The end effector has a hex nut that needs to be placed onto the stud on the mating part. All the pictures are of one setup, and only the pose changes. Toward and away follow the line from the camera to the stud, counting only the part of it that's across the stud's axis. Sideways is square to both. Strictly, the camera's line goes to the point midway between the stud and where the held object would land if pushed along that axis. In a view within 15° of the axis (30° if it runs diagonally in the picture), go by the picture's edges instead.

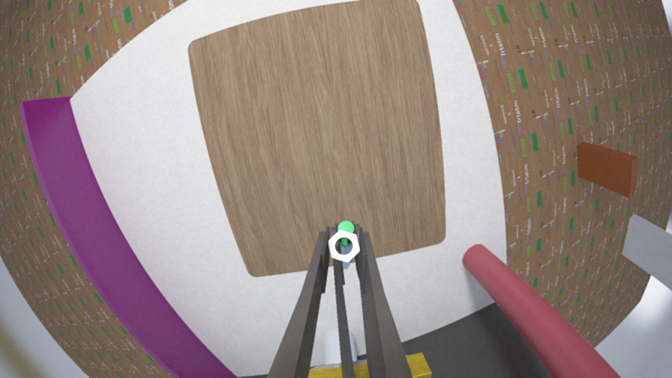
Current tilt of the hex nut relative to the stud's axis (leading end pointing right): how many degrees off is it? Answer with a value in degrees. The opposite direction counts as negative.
1.0

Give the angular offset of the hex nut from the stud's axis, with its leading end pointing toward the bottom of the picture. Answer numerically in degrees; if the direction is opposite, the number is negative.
-7.1

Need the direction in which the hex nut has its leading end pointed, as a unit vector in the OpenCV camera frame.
[0.04, 0.30, 0.95]

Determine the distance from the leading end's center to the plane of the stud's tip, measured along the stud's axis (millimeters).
1 mm

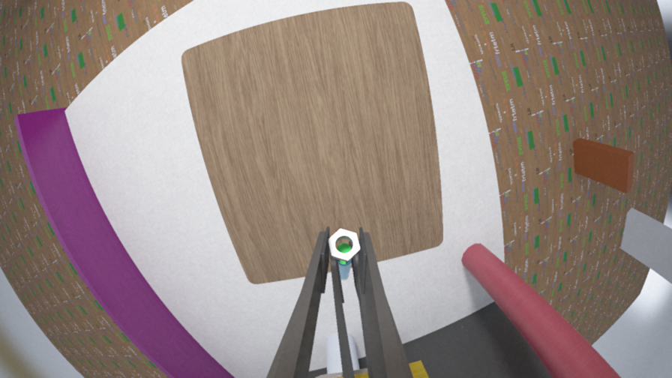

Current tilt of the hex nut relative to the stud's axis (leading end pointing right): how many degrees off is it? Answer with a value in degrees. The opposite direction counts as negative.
0.0

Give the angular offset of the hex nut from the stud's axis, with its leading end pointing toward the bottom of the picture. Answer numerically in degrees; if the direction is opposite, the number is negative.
0.0

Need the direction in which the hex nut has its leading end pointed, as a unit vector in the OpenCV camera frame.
[0.03, 0.41, 0.91]

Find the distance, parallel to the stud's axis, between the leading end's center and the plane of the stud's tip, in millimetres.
Unclear from nearly end-on: about 4 to 18 mm. A side view would settle it.

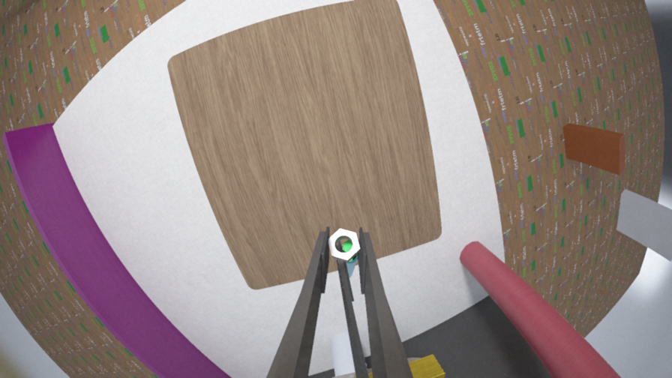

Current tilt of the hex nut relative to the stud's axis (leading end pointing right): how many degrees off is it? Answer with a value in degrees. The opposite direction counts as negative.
3.4

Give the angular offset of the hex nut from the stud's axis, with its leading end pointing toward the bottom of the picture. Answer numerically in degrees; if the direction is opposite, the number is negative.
1.1

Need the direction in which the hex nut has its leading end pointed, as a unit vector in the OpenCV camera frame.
[0.08, 0.43, 0.90]

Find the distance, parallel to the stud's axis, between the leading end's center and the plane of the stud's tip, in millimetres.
Unclear from nearly end-on: about 0 to 13 mm. A side view would settle it.

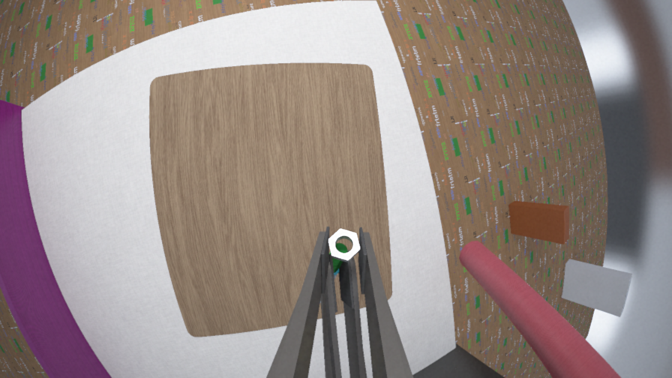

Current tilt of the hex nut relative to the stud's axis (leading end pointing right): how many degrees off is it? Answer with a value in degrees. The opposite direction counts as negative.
5.3

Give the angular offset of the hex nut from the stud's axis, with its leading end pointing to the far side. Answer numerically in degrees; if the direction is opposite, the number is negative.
20.8

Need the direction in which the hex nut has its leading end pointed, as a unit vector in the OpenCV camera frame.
[0.03, 0.41, 0.91]

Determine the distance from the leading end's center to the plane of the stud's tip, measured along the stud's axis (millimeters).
3 mm

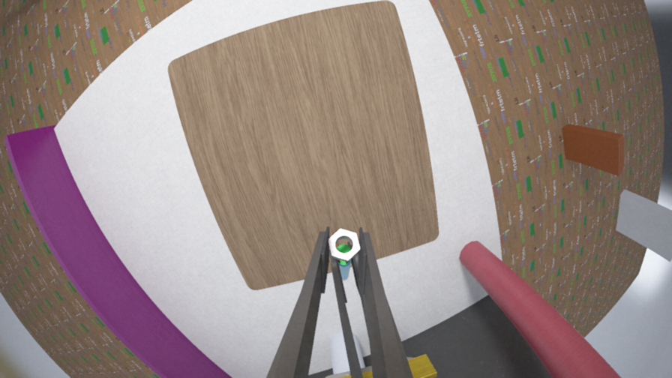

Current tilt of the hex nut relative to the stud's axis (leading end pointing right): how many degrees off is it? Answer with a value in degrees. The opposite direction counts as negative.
0.0

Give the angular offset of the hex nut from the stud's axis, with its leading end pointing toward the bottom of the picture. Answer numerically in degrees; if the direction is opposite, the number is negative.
0.0

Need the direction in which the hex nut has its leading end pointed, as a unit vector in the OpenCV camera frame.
[0.03, 0.41, 0.91]

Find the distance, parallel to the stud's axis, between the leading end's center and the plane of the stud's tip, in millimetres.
Unclear from nearly end-on: about 7 to 21 mm. A side view would settle it.

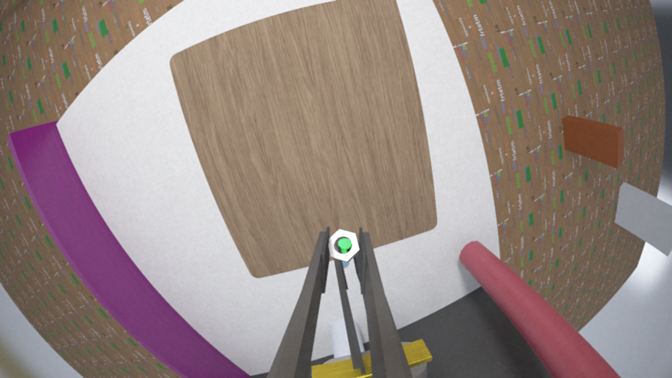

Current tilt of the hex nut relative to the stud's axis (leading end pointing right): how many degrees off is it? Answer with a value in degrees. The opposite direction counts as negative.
7.5

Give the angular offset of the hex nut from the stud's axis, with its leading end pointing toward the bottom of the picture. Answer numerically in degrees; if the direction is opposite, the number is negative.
-0.2

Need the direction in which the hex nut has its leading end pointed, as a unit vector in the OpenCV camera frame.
[0.16, 0.36, 0.92]

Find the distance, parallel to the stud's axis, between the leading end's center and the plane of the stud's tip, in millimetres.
Unclear from nearly end-on: about 17 to 33 mm. A side view would settle it.

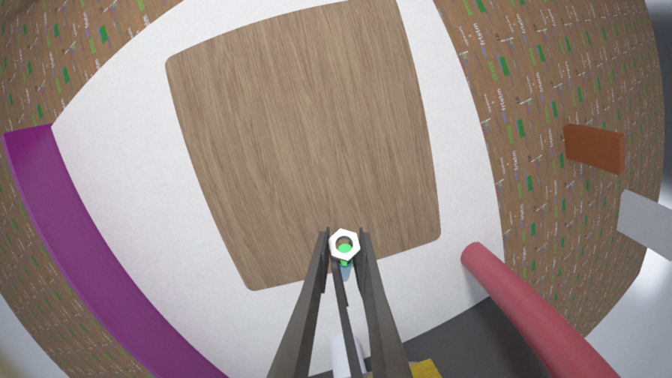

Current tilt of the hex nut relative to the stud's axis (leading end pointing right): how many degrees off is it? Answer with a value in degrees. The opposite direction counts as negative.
0.0

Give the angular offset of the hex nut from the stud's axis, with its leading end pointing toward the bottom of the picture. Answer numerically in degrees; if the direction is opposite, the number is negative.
0.0

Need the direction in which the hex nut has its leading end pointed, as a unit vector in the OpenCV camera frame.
[0.03, 0.41, 0.91]

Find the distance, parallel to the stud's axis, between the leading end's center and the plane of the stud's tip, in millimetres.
Unclear from nearly end-on: about 0 to 10 mm. A side view would settle it.

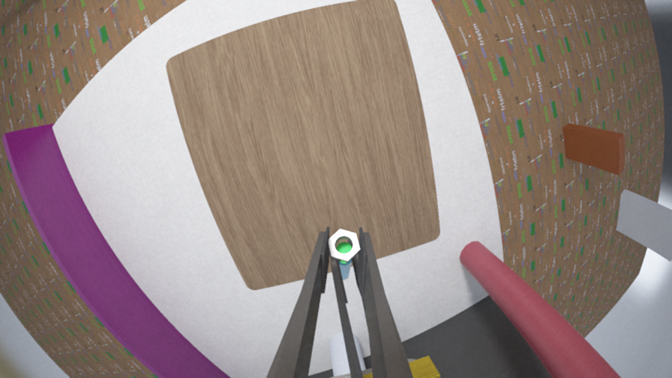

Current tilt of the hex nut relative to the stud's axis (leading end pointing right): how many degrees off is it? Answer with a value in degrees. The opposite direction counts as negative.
2.2

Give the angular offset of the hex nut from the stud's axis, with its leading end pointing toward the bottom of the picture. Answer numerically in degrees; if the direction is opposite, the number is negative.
-1.7

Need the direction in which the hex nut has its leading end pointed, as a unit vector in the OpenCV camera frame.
[0.06, 0.39, 0.92]

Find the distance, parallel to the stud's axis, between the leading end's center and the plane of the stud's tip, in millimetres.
Unclear from nearly end-on: about 0 to 14 mm. A side view would settle it.
